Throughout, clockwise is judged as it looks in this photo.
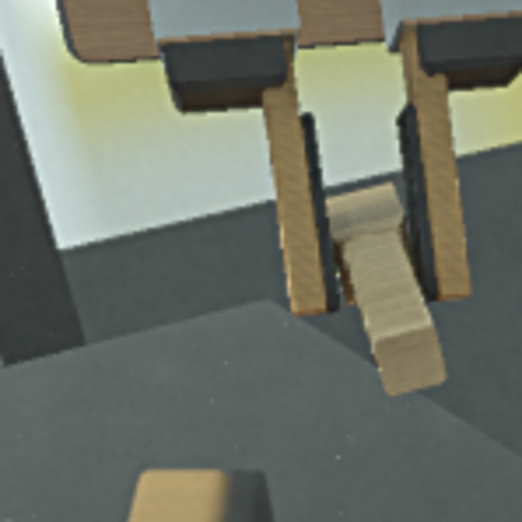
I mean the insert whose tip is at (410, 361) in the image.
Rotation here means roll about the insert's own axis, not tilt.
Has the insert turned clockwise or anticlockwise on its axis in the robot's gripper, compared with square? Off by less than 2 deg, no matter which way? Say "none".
anticlockwise
